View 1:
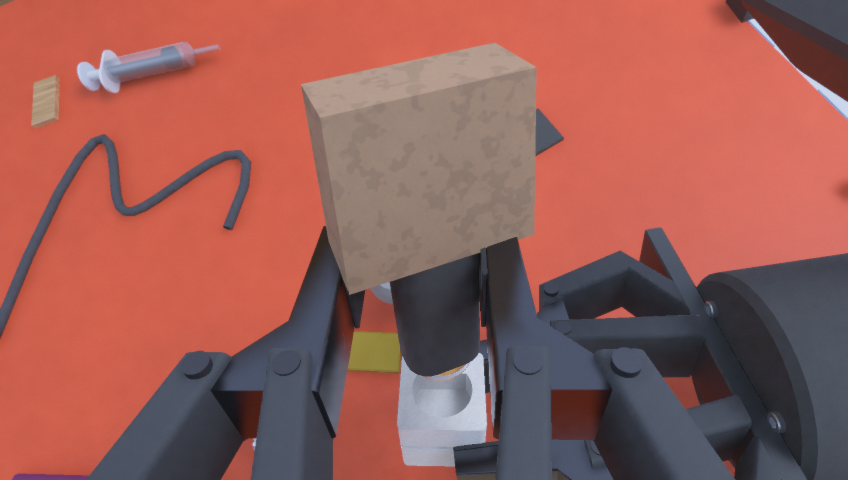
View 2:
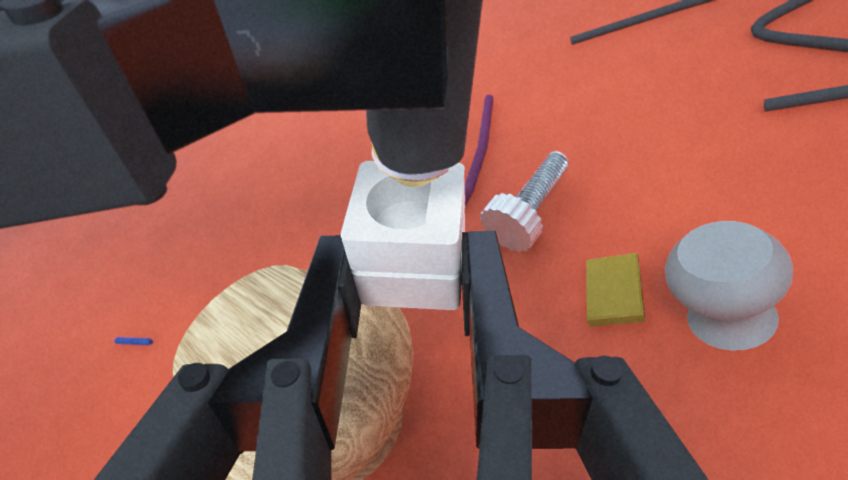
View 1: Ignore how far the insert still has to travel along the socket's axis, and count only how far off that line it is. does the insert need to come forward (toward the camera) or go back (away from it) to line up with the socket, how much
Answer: forward, 2 mm
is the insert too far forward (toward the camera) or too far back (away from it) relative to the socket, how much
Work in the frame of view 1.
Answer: too far back, 2 mm
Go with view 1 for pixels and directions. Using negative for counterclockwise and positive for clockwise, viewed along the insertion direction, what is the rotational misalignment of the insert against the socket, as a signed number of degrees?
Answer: -24°
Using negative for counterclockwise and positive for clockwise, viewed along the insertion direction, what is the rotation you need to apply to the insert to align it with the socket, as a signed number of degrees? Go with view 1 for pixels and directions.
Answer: +24°
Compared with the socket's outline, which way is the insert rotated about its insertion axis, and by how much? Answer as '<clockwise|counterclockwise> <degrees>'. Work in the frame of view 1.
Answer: counterclockwise 24
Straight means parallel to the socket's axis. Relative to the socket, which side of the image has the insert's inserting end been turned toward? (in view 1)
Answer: Right
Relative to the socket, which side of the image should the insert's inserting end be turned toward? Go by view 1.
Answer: Left
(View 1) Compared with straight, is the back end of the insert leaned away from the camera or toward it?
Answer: Away from the camera
